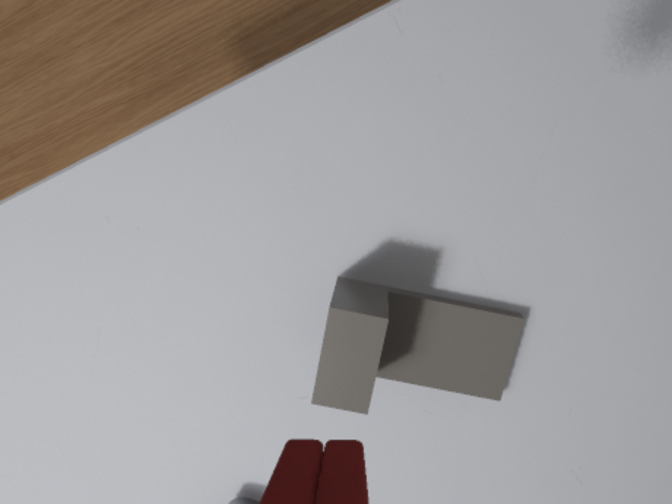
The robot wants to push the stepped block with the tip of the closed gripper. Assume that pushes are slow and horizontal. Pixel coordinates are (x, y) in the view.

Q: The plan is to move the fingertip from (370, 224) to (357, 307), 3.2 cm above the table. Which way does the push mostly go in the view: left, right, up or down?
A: down

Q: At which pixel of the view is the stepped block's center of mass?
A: (383, 342)

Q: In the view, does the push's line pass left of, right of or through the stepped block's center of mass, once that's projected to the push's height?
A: Left of it

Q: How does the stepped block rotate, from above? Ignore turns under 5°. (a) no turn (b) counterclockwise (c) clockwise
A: b
